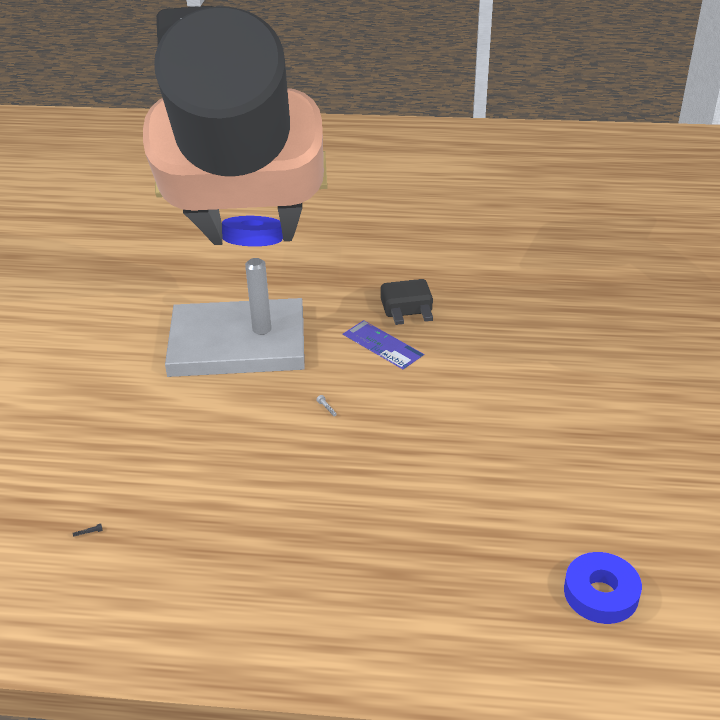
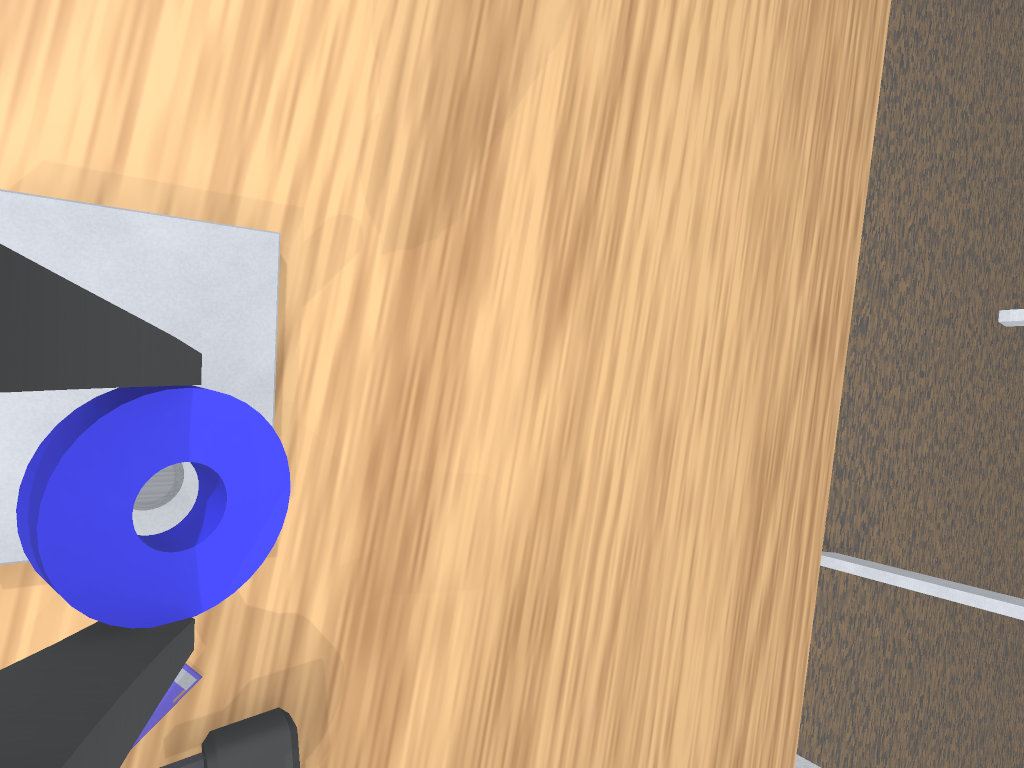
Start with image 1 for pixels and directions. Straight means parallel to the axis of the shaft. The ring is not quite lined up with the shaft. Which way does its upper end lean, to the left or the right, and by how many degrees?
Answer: To the right, 6°
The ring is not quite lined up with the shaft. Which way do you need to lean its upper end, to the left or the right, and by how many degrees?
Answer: To the left, 6°
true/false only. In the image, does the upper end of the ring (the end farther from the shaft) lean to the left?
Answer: false
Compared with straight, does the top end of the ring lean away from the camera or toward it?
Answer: away
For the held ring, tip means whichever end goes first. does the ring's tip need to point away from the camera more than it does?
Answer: yes
